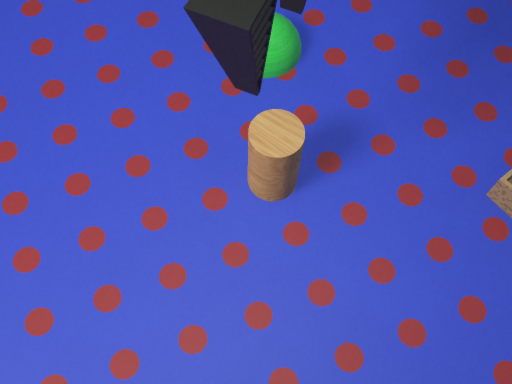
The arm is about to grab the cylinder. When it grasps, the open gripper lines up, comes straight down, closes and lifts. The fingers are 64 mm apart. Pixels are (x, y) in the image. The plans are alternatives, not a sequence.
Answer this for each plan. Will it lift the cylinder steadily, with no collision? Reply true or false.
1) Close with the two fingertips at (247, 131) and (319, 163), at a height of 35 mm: true
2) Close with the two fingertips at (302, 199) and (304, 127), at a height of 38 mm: false
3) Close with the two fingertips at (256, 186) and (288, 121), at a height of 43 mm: true
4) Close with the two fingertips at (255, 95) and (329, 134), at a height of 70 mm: false
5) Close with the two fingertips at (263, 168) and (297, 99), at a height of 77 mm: false
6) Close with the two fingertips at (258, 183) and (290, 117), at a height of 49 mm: true
